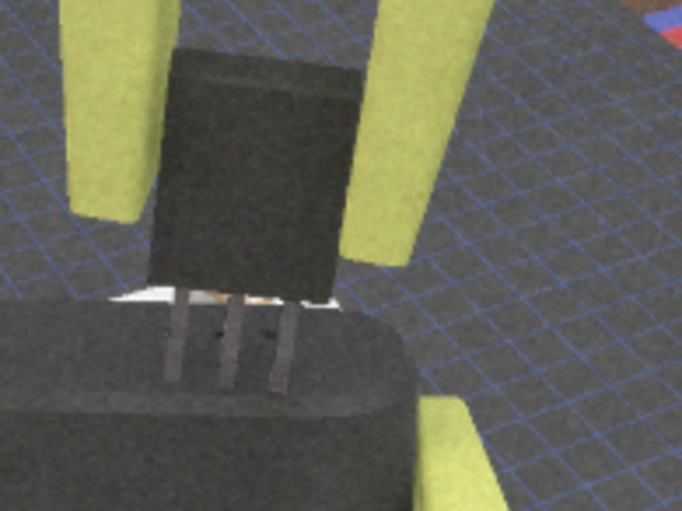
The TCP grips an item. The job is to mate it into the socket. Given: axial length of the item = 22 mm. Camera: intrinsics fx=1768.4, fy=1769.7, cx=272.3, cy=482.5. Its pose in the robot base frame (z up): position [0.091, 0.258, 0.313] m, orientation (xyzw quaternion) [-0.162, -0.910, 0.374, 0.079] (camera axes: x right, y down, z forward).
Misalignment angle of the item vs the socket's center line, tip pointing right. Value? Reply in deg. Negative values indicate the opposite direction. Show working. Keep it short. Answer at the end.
Tip at (225, 382)
20 mm back along its center line: (264, 94)
If it were straight, that would be at (230, 76)
The difference has a component of 33.9 px right
At about 16.6 px/mm, that's 33.9 / 16.6 = 2.0 mm
Its rear end leans asin(2.0 / 20) = 6° that way, so its tip points left
Final answer: -6
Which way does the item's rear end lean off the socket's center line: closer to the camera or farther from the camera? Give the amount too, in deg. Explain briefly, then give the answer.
If it were straight, the item would be seen about 69° from end-on
It's seen about 59° from end-on
Its rear end leans 69 - 59 = 10° closer to the camera, so its tip points farther from the camera
Final answer: 10° closer
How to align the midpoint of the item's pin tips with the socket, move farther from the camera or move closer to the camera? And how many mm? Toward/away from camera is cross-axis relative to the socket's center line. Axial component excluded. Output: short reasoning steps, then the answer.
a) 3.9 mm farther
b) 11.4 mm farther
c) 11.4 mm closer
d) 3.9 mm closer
Tip at (225, 382), socket at (225, 332)
Gap along the axis ≈ 0.6 mm
Pushed straight in, it lands at (225, 391)
Its miss has a component of 58.5 px closer to the camera
Scale that way ≈ 5.13 px/mm
Offset = 58.5 / 5.13 = 11.4 mm
Final answer: b
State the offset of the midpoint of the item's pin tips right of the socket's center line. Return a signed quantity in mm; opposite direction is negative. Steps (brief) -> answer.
Tip at (225, 382), socket at (225, 332)
Gap along the axis ≈ 0.6 mm
Pushed straight in, it lands at (225, 391)
Its miss has a component of 1.2 px right
Scale that way ≈ 14.54 px/mm
Offset = 1.2 / 14.54 = 0.1 mm
Final answer: +0.1
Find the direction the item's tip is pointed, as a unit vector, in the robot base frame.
[0.17, 0.14, -0.98]
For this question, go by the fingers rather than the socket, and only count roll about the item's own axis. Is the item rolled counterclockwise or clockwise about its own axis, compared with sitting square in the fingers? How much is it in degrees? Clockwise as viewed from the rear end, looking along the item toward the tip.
6° counterclockwise
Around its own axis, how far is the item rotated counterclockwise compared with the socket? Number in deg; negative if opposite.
+1
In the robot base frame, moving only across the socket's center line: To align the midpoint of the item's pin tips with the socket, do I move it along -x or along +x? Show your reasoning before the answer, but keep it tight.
Move right ≈ -0.1 mm, along [-0.94, 0.35, -0.01]
Move farther from the camera ≈ 11.4 mm, along [-0.32, -0.88, -0.35]
x: -0.1 × -0.94 + 11.4 × -0.32 = -3.6 mm
Final answer: -x
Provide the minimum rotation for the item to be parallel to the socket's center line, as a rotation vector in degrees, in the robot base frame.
[11, 2, 2]
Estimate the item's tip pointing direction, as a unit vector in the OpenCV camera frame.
[-0.13, 0.82, 0.55]
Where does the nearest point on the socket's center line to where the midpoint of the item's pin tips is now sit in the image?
(225, 324)
